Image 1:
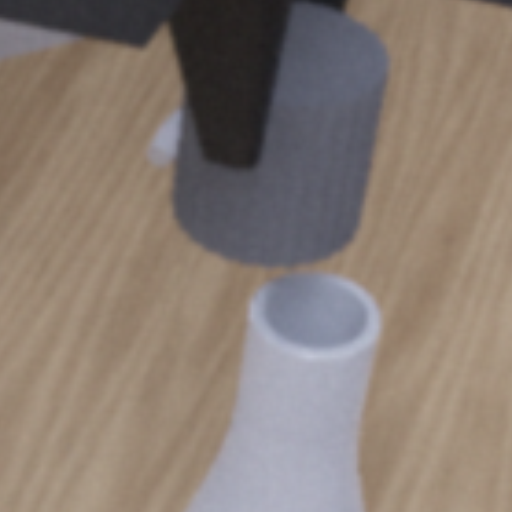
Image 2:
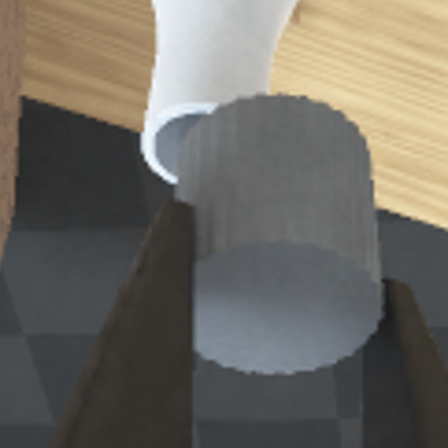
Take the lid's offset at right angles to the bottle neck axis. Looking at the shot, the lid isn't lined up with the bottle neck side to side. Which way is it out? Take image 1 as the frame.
Left

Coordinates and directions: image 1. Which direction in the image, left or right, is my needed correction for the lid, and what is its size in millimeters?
Right, 7.2 mm

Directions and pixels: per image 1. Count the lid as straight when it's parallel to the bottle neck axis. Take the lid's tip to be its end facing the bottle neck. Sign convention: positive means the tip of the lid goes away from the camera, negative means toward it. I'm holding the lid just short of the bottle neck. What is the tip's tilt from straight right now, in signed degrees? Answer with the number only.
-3

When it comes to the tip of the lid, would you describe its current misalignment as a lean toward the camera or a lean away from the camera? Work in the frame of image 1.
Toward

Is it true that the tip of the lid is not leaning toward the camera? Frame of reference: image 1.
No

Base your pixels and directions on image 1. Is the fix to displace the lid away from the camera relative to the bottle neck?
No

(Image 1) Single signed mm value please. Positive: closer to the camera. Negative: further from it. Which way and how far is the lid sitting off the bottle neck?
-7.2
